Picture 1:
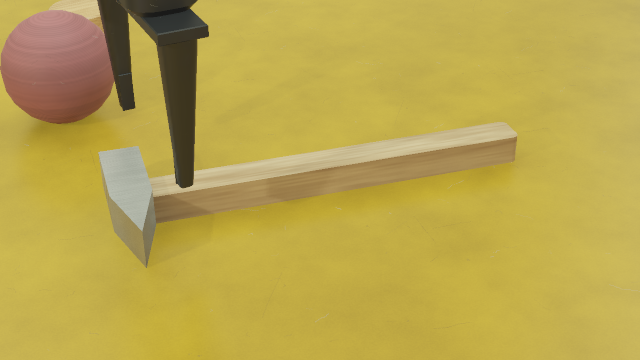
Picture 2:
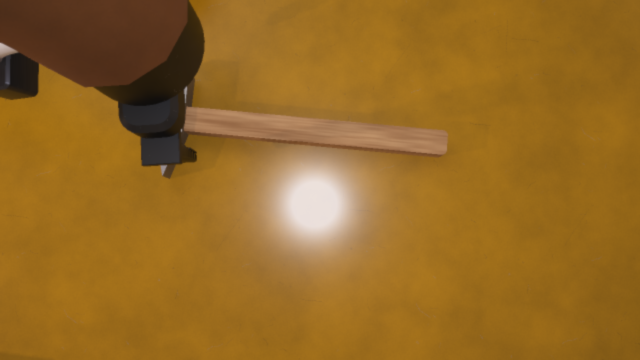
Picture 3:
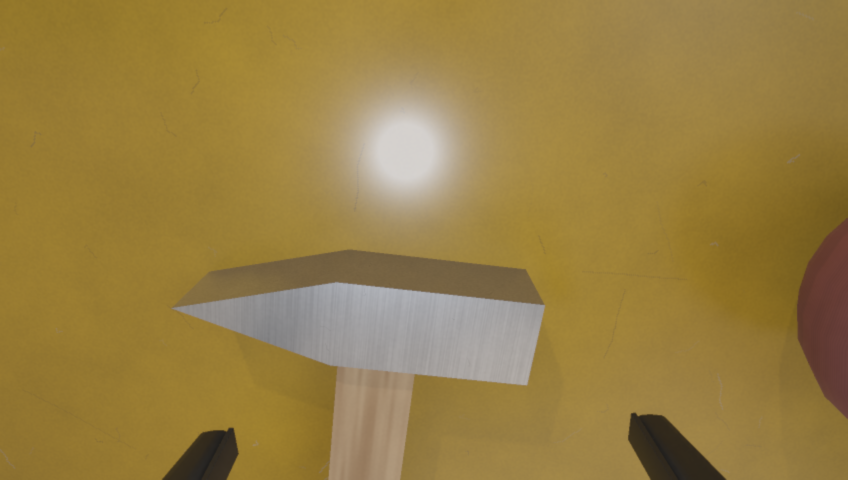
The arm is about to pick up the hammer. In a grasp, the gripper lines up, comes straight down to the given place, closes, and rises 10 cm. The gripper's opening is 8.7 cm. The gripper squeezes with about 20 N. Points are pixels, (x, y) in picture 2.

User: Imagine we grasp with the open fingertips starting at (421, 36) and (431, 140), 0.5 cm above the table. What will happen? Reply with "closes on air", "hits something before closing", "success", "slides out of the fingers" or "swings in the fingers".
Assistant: hits something before closing
